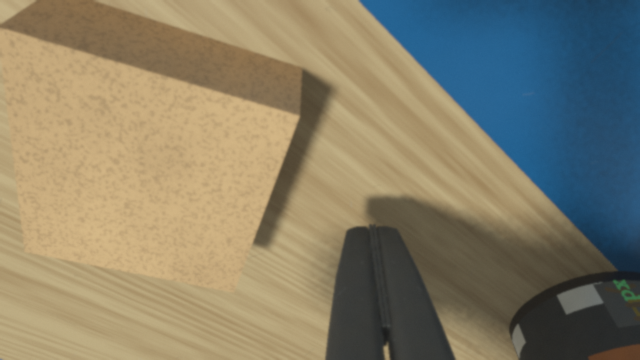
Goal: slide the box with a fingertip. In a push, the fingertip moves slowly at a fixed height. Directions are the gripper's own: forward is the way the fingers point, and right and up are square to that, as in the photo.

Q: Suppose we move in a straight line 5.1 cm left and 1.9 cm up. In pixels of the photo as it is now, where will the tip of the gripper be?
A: [208, 191]

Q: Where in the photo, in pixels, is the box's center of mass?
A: [158, 163]

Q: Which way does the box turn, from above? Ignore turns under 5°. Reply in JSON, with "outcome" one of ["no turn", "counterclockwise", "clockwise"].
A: {"outcome": "no turn"}
